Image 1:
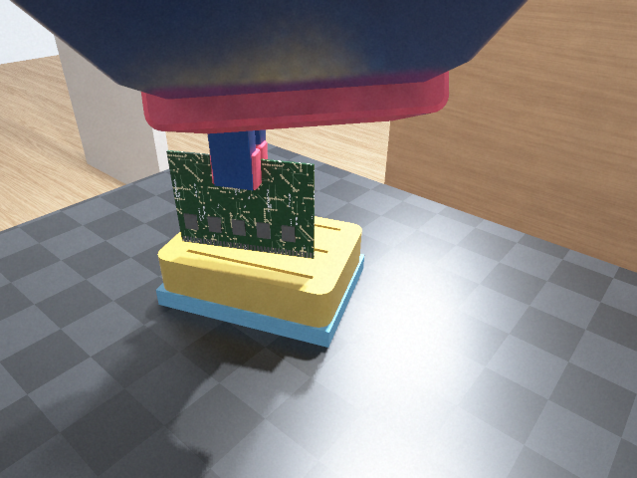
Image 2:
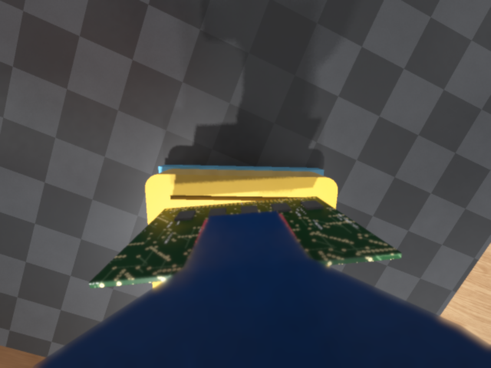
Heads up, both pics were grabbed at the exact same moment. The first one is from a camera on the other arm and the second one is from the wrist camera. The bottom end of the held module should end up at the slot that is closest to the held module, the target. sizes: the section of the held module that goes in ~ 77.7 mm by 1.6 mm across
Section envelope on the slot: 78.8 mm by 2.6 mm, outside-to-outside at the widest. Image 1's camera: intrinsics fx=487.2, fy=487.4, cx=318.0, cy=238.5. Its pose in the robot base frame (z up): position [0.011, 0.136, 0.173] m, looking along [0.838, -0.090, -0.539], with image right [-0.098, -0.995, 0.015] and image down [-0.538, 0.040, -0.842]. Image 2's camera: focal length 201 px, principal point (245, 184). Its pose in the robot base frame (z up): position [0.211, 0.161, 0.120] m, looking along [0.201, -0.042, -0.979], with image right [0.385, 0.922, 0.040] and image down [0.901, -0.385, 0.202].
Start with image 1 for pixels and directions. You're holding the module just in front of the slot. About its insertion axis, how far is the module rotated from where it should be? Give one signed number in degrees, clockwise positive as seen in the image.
-5°
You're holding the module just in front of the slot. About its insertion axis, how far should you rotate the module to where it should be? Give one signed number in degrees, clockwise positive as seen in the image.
+5°
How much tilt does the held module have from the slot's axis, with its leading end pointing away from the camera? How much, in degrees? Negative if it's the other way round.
-1
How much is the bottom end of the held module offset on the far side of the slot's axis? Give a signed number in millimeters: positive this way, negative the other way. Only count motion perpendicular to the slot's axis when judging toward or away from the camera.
0
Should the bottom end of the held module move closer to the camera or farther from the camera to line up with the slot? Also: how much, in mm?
0 mm
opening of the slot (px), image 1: (247, 263)
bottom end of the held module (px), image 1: (246, 249)
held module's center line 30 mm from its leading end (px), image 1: (242, 201)
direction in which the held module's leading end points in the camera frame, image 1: [0.00, 0.85, 0.53]
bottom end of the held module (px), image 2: (241, 203)
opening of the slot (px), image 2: (241, 198)
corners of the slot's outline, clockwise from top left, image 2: (171, 195), (309, 197), (309, 201), (171, 199)
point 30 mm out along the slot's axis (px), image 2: (242, 218)
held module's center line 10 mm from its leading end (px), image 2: (242, 210)
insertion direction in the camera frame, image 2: [-0.04, -0.20, 0.98]
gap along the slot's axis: 10 mm
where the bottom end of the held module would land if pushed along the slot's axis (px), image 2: (241, 198)
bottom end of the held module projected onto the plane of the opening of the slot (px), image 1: (247, 263)
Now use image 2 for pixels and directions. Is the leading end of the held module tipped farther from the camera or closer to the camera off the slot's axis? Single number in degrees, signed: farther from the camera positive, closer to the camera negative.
0
